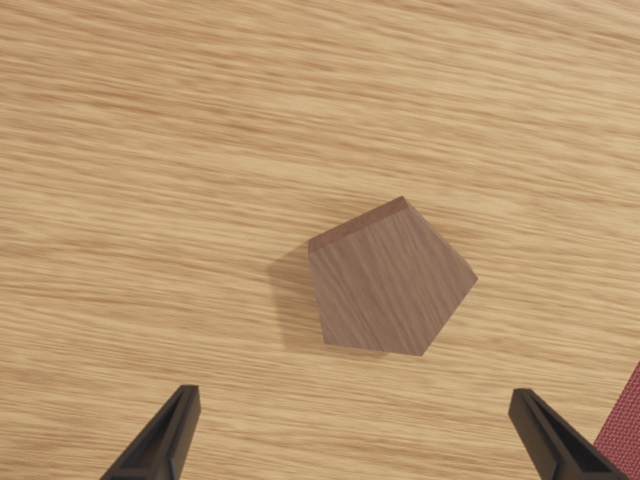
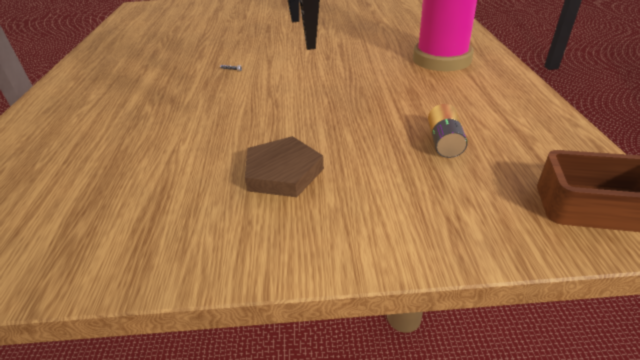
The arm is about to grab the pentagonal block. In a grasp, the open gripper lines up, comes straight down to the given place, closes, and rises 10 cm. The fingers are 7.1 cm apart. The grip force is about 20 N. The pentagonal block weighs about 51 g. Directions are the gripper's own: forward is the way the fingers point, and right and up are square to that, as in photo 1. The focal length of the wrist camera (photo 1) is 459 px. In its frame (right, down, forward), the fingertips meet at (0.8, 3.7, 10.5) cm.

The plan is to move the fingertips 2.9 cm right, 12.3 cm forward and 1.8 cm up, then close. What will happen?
The fingers miss it, and close on air.

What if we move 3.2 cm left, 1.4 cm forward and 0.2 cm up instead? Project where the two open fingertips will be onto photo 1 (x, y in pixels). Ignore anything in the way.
(87, 349) and (366, 352)

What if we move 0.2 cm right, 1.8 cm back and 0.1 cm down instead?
(191, 467) and (556, 470)

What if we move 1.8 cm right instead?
(280, 398) and (589, 401)

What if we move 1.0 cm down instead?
(203, 430) and (502, 432)
